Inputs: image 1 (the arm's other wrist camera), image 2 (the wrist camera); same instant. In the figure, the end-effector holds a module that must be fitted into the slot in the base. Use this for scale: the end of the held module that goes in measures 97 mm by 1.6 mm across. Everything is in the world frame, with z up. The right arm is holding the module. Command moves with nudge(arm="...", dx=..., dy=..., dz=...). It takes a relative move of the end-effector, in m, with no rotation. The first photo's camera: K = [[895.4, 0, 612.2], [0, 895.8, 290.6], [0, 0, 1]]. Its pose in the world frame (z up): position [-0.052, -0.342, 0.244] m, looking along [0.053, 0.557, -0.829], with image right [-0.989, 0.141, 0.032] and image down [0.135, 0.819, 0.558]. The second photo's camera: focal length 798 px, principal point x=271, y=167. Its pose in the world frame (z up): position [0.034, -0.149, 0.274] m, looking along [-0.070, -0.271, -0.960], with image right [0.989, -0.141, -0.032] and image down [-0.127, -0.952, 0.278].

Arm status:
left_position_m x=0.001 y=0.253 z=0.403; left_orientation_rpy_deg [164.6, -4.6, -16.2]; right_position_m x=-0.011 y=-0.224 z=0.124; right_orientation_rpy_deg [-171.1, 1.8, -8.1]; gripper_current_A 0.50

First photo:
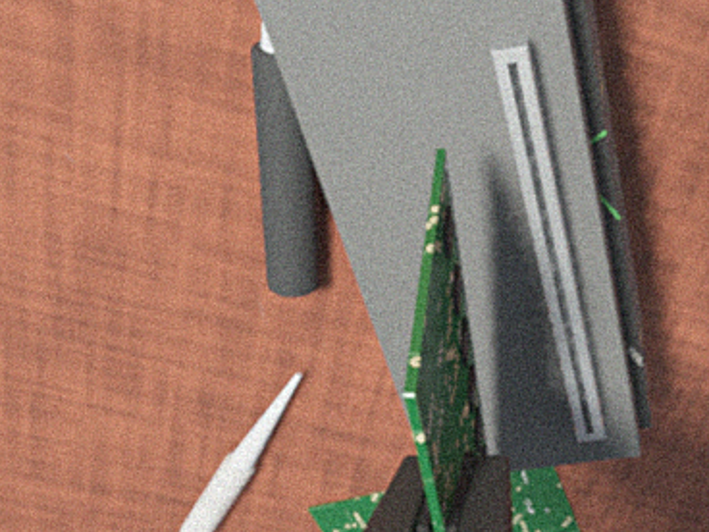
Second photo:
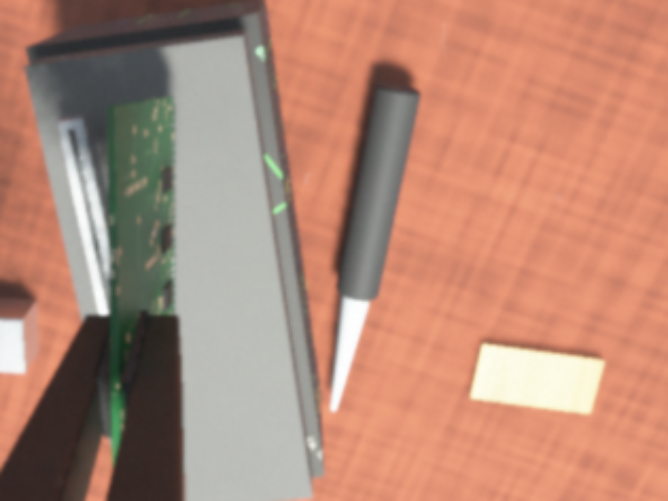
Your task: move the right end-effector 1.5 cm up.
nudge(arm="right", dx=0.000, dy=0.000, dz=0.015)
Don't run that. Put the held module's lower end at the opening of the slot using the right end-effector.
nudge(arm="right", dx=-0.021, dy=-0.006, dz=-0.009)
